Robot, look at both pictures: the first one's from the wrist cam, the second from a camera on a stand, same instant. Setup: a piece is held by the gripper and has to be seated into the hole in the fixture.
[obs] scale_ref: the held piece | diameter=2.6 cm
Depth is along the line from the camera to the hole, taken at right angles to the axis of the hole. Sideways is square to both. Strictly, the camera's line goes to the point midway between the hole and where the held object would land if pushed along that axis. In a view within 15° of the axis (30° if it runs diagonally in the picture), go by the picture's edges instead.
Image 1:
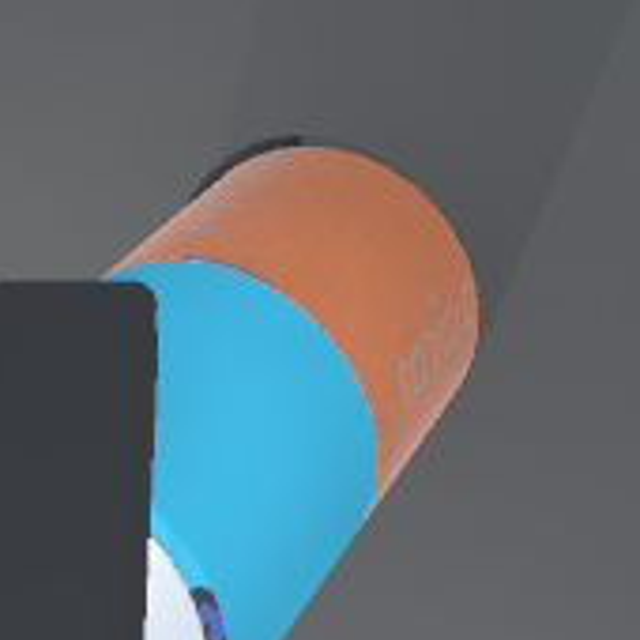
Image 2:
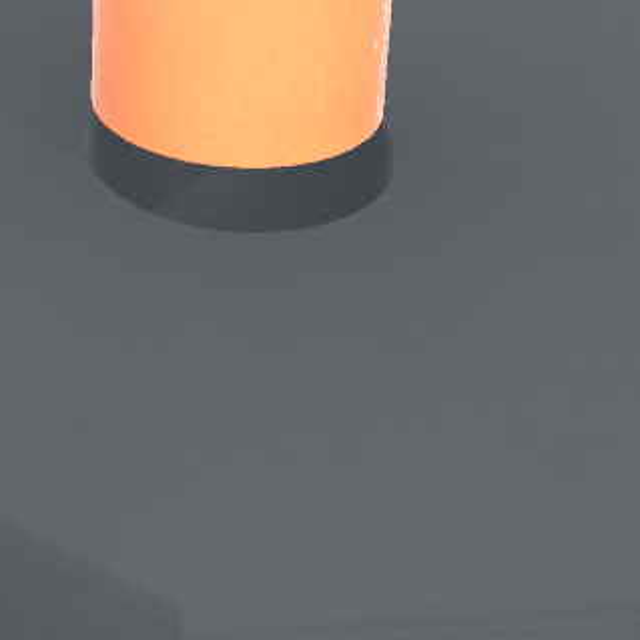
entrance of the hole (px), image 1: (321, 296)
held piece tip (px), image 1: (326, 300)
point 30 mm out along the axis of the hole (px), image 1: (144, 469)
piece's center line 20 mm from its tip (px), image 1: (228, 406)
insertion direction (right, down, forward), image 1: [0.47, -0.52, 0.71]
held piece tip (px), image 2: (237, 106)
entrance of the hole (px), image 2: (241, 148)
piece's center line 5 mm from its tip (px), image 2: (240, 54)
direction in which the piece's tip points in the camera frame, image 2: [-0.07, 0.85, 0.53]
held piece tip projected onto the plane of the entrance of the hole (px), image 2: (235, 135)
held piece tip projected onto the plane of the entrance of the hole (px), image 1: (341, 284)
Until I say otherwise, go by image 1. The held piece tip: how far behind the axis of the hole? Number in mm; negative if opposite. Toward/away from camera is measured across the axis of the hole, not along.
-2
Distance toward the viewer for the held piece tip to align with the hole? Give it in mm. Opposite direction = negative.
-2
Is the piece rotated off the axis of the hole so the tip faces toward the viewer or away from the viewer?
away
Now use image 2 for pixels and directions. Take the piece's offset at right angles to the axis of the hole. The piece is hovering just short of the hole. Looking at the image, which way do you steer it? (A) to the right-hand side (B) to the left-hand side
A
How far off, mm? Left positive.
1 mm
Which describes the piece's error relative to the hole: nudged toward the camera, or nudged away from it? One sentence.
It's nudged away from the camera.
